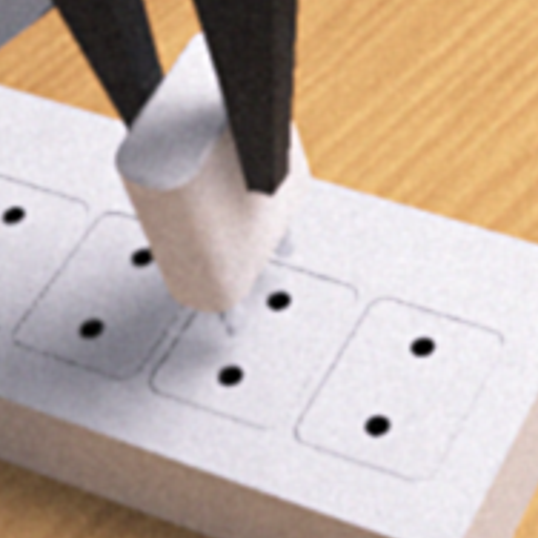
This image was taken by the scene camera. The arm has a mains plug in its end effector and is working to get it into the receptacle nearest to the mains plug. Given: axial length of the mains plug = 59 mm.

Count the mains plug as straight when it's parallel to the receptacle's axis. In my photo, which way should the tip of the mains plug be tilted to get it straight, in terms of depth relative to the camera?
Toward the camera
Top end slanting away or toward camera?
toward
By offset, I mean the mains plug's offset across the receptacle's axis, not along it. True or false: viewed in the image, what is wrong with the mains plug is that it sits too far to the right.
True
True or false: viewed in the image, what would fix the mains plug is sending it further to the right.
False
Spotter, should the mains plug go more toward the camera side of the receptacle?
Yes
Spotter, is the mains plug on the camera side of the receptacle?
No
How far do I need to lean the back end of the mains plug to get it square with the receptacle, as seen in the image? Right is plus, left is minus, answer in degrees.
3°
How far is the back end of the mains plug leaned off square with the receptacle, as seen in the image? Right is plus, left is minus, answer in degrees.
-3°
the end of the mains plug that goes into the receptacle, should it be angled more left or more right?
left
